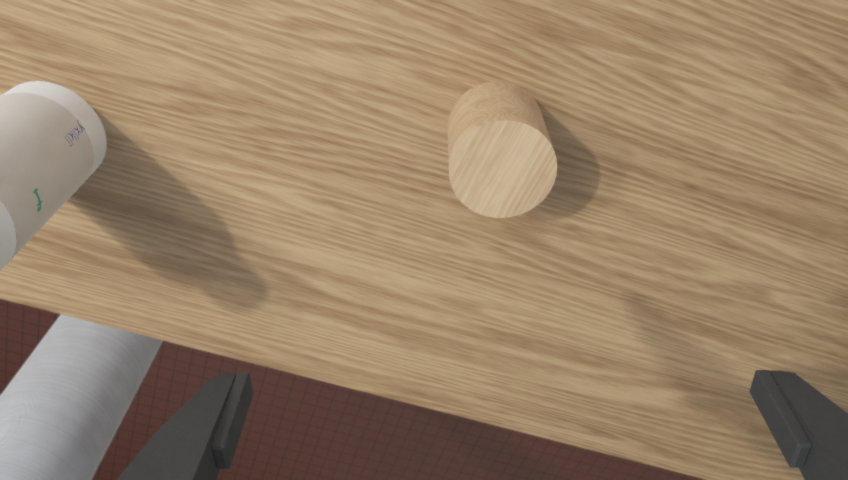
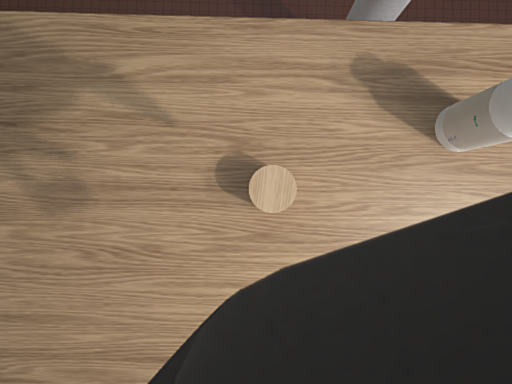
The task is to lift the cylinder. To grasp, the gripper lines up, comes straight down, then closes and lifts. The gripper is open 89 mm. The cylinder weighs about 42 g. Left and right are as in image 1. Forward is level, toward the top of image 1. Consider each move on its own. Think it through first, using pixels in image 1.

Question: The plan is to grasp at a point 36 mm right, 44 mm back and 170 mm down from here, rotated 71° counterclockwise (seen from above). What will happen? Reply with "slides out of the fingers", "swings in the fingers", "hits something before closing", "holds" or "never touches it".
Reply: Open fingertips: [509, 261] and [595, 78]
Their height above the table: 42 mm
Way in: clear.
The fingers overlap it by 4 mm from their tips.
They meet a corner or a slope.
That's too steep for friction to hold.
Answer: slides out of the fingers

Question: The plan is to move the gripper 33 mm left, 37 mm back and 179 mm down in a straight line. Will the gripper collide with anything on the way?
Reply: Path of the gripper's tip: [499, 381] to [385, 152]
Height above the table: 212 mm to 34 mm
After 173 mm, a finger hits the cylinder at [502, 162].
Answer: Yes.

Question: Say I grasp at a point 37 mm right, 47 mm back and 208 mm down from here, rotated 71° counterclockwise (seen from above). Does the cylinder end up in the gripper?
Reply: Open fingertips: [504, 224] and [580, 56]
Their height above the table: 4 mm
Way in: clear.
The fingers overlap it by 42 mm from their tips.
They only catch its edge, so the first finger pushes it aside.
Answer: No.

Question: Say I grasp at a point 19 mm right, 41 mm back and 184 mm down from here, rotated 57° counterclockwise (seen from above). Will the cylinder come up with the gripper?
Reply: Open fingertips: [449, 230] and [570, 70]
Their height above the table: 28 mm
Way in: clear.
The fingers overlap it by 18 mm from their tips.
Width at the pads: 43 mm
Once gripped, the pads press on it head-on.
Weight: about 42 g
Center of mass: [498, 147], 3 mm horizontally from the middle of where it's gripped
The pads can hold that.
Answer: Yes

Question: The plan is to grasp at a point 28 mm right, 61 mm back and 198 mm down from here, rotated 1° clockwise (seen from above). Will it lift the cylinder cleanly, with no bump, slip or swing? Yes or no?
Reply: Open fingertips: [424, 184] and [617, 184]
Their height above the table: 14 mm
Way in: clear.
The fingers overlap it by 32 mm from their tips.
They only catch its edge, so the first finger pushes it aside.
Answer: No

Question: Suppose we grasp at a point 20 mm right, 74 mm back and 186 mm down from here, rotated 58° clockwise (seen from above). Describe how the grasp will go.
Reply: Open fingertips: [452, 145] and [549, 287]
Their height above the table: 26 mm
Way in: a finger hits the cylinder at [449, 161].
Answer: A finger hits the cylinder on the way in.
